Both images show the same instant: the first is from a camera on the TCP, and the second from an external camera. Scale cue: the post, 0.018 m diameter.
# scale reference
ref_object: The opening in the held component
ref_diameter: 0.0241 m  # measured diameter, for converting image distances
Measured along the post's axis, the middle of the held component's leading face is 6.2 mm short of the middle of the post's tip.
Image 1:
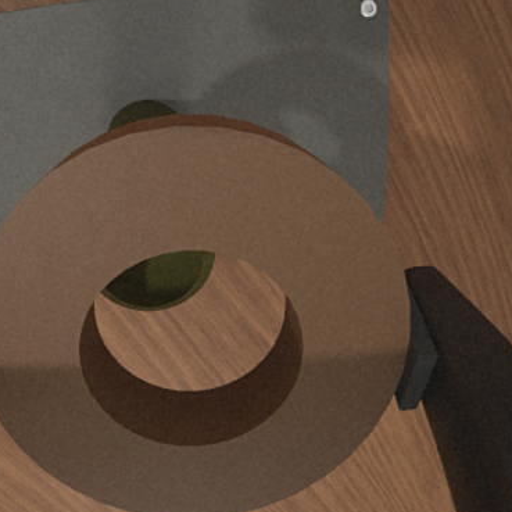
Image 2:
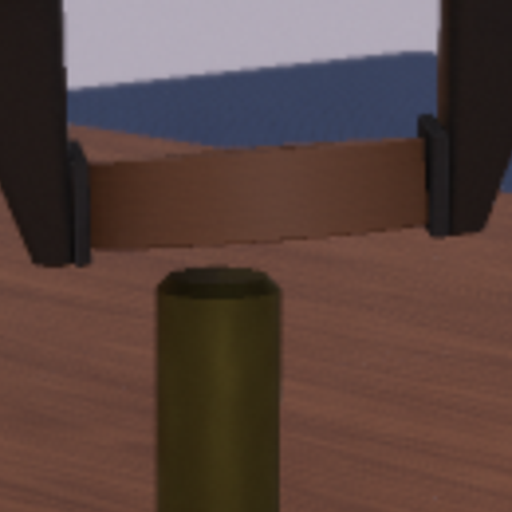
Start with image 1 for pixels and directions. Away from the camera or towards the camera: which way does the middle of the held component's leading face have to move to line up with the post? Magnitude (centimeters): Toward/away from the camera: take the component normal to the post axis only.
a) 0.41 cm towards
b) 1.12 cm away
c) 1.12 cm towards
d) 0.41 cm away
a

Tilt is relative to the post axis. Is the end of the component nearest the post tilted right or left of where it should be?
right

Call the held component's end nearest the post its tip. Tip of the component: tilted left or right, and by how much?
Right by 3°

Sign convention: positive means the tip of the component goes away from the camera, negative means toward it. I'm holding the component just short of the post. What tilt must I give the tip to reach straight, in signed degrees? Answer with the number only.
-8

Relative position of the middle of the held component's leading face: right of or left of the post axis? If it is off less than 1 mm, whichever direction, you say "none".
Right

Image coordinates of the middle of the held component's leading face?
[190, 309]

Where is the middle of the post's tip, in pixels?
[148, 260]

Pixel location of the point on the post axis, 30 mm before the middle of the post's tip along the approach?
[149, 419]

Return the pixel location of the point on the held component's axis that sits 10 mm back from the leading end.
[191, 348]

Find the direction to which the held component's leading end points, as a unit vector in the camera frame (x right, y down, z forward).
[0.09, -0.32, 0.94]

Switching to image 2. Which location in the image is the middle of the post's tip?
[217, 275]

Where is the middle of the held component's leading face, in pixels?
[257, 235]

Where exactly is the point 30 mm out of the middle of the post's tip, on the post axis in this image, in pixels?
[217, 65]

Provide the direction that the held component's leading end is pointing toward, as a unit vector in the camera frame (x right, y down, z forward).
[0.07, 0.99, 0.08]

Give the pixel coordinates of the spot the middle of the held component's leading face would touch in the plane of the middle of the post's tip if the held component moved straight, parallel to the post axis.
[256, 279]

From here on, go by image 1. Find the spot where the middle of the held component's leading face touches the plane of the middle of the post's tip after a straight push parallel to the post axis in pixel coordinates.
[187, 285]
